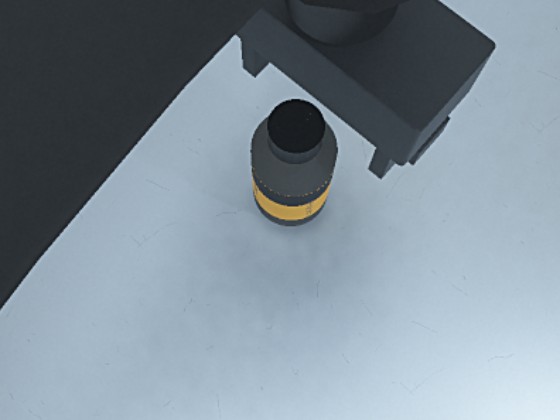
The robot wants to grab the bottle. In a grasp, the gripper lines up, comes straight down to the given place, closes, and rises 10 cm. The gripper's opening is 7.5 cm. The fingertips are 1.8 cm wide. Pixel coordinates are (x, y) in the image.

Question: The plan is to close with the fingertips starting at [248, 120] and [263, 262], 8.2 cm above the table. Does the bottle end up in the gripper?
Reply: No.
